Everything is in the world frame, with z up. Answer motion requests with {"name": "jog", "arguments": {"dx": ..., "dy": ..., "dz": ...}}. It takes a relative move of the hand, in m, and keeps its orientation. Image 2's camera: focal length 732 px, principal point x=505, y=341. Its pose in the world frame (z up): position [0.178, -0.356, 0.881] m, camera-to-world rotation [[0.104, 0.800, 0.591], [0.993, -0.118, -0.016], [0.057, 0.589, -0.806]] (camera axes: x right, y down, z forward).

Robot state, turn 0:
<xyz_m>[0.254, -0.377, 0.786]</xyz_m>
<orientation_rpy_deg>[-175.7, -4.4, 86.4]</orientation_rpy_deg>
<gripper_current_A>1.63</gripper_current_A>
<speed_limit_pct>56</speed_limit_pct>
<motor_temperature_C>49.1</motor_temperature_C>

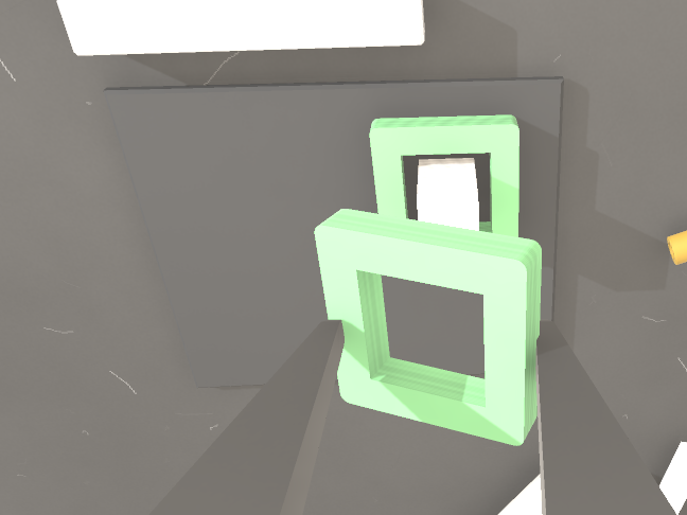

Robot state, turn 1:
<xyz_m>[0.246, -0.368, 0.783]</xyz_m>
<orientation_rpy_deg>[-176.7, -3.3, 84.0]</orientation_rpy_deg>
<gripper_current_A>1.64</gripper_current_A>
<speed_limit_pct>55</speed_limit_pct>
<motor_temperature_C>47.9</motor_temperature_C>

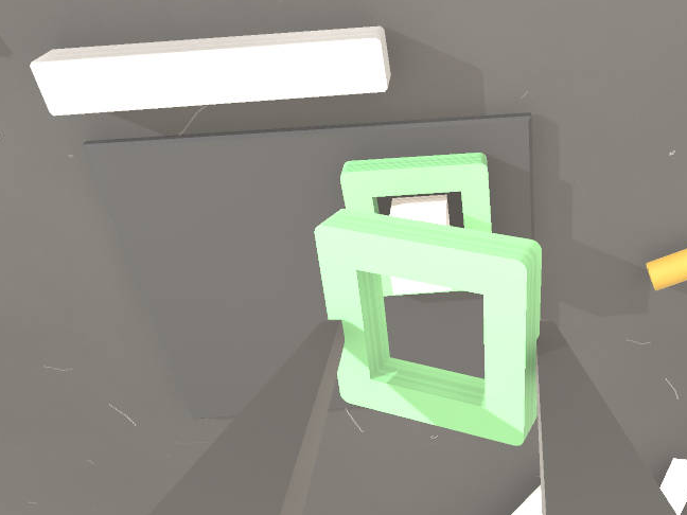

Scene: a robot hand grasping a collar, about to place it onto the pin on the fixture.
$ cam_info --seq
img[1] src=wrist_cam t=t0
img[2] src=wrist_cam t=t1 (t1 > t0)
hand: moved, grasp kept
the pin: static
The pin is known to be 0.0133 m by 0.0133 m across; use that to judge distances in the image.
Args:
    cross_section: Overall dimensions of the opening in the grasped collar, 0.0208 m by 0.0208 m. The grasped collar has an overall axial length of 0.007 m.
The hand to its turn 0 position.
{"name": "jog", "arguments": {"dx": 0.008, "dy": -0.009, "dz": 0.003}}
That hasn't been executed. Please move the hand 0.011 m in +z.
{"name": "jog", "arguments": {"dx": 0.000, "dy": 0.000, "dz": 0.011}}
